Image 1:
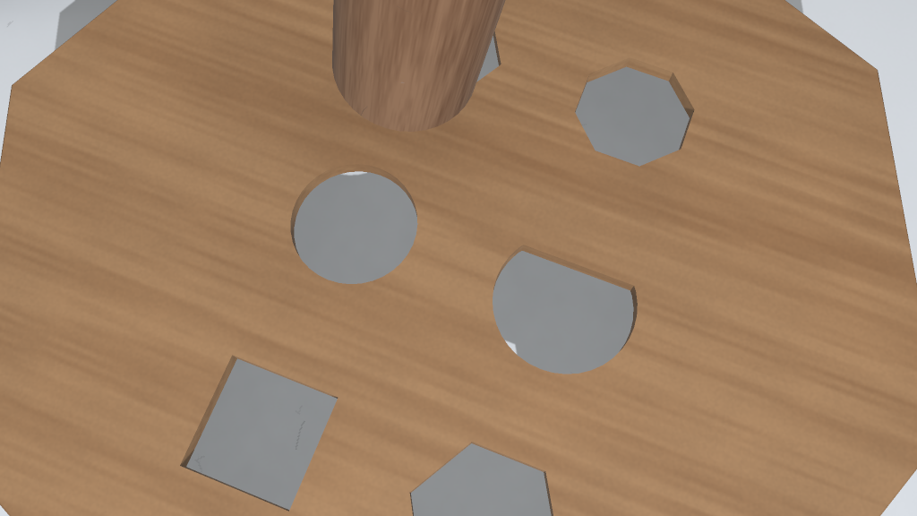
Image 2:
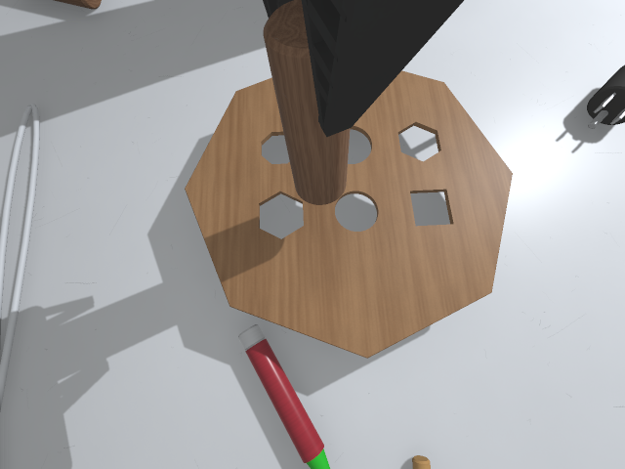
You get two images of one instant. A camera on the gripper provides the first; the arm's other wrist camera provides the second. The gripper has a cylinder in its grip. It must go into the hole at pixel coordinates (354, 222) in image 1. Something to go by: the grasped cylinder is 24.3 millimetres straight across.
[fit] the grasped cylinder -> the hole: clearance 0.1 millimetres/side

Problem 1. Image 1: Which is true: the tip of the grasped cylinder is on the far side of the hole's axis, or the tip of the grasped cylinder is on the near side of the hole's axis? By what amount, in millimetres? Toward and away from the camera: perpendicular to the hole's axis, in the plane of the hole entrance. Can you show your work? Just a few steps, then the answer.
Image 1: tip at (404, 69), hole at (354, 222)
Image 2: tip at (320, 184), hole at (356, 210)
Let g be the gap along the axis, d the offset away from image 1's camera, and s the offset to the right in image 1
s ≈ 14.9 mm
In image 1 it looks 21.5 mm out along the axis: 0.35 g + 0.93 d - 0.12 s = 21.5
In image 2 it looks 5.7 mm out along the axis: 0.39 g - 0.79 d + 0.47 s = 5.7
Solving: g = 26.9 mm, d = 14.9 mm
So: Far side, 14.9 mm
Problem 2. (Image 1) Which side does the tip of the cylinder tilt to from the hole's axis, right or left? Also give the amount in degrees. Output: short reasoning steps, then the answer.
Tip at (404, 69)
10 mm back along its center line: (410, 37)
If it were straight, that would be at (400, 37)
The difference has a component of 9.4 px right
At about 6.34 px/mm, that's 9.4 / 6.34 = 1.5 mm
Its top leans asin(1.5 / 10) = 9° that way, so its tip points left
So: Left, 9°
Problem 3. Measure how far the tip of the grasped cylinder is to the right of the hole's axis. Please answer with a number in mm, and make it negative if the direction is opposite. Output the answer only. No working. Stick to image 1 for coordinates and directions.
+14.9
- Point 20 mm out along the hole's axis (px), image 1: (340, 184)
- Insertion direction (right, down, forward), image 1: [0.00, 0.29, 0.96]
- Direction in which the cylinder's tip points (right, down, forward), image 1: [-0.15, 0.29, 0.95]
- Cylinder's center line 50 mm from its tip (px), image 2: (314, 96)
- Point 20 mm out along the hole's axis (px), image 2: (362, 196)
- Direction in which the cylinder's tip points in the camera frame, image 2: [0.06, 0.42, 0.91]
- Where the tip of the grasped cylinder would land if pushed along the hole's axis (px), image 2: (319, 206)
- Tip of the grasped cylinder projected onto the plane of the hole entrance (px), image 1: (413, 137)
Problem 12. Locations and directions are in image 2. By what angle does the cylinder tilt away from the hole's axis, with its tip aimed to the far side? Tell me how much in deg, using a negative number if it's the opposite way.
-7
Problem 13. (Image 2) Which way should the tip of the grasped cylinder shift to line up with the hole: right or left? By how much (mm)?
Right, 21.0 mm
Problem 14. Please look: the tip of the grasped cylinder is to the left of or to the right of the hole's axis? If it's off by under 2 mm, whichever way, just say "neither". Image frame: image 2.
Left
